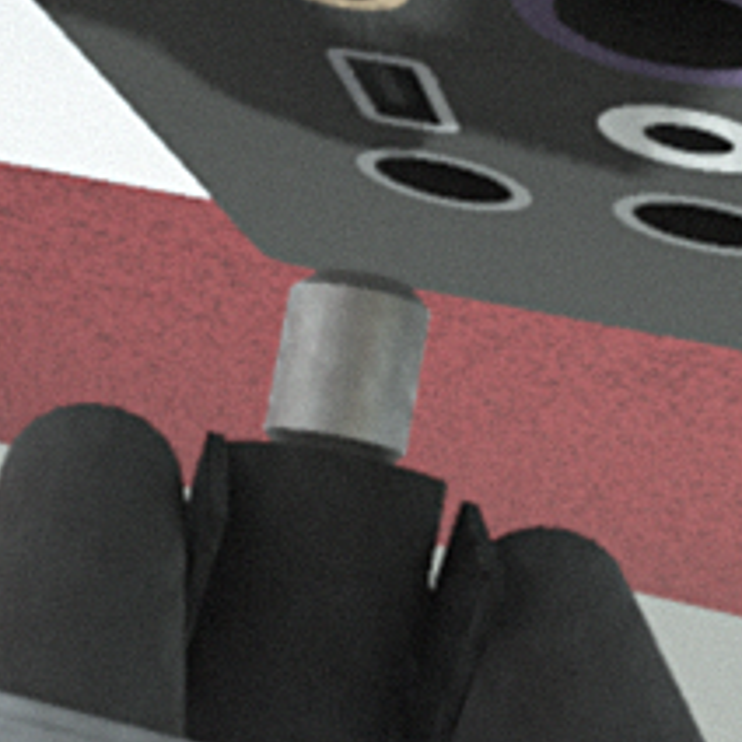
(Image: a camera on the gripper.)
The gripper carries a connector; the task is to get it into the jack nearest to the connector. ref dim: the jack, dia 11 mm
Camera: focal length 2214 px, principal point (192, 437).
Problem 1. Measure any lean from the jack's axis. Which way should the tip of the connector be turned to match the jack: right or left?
Right
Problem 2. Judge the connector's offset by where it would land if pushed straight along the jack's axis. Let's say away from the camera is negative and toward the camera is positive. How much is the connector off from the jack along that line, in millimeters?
+3.5 mm
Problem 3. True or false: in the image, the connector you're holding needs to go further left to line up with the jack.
False
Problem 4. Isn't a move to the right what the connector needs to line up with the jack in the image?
Yes
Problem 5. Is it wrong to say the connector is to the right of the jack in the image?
Yes
